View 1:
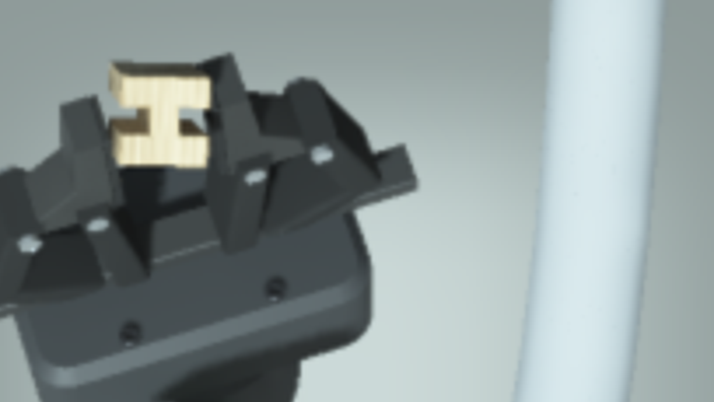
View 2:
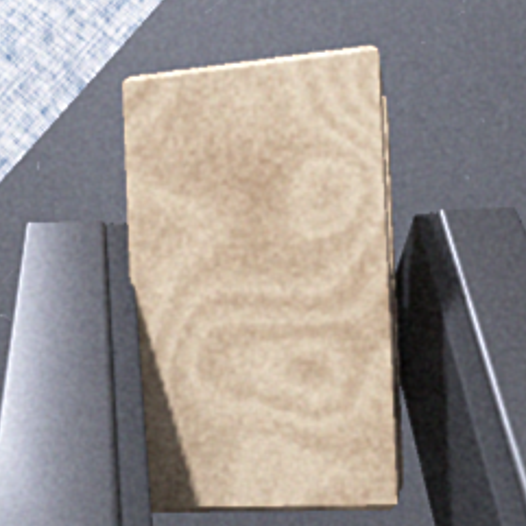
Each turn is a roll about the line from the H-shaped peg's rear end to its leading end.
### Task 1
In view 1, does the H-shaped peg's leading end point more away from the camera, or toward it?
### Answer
Toward
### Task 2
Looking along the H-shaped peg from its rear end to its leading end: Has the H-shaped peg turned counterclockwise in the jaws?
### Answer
Yes
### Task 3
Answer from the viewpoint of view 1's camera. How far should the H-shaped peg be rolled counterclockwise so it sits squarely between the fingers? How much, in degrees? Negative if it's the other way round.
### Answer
18
